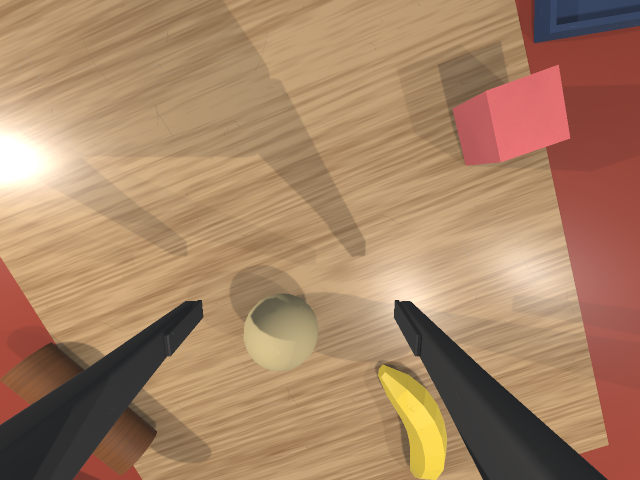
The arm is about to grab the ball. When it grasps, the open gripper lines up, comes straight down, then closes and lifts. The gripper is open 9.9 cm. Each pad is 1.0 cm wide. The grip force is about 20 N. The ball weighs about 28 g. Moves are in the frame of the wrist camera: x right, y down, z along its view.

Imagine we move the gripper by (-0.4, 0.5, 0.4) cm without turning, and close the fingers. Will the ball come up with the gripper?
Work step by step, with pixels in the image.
Open fingertips: (198, 316) and (384, 316)
Their height above the table: 4.1 cm
Way in: clear.
Between the pads: nothing. They close 0.1 cm short of it.
Answer: No.

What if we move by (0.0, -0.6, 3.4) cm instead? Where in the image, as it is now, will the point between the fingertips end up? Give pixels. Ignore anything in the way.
(302, 286)

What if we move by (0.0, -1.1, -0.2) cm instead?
(298, 288)
